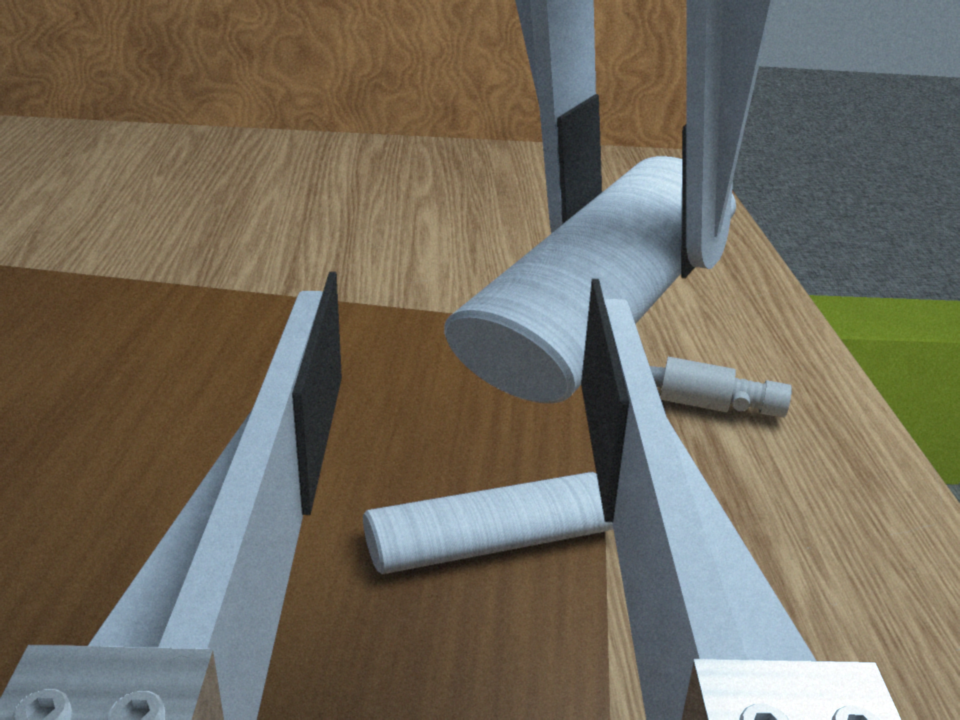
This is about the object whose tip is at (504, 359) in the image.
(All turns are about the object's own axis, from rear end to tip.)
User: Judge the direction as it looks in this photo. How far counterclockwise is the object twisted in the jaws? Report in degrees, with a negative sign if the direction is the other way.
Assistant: -16
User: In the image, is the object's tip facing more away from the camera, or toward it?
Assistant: toward
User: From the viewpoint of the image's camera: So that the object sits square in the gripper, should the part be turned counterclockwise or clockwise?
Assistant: counterclockwise
